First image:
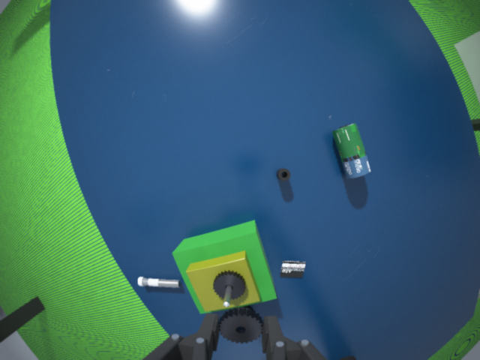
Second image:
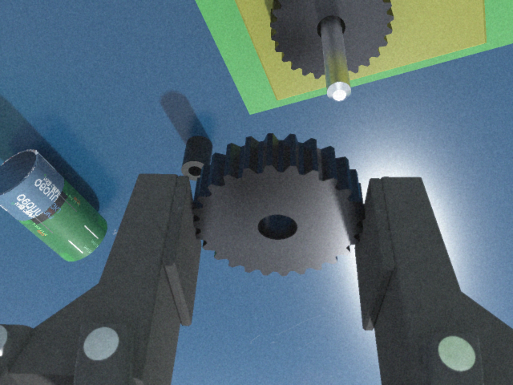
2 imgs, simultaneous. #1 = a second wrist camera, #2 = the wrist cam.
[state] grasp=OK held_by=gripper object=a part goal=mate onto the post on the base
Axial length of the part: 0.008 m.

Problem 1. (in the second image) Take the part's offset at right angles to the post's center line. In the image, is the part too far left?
Yes

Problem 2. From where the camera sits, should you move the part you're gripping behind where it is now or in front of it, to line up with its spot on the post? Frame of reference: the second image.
In front

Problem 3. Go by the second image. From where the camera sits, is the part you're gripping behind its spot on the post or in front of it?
Behind

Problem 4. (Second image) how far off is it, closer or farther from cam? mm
farther, 3.2 mm
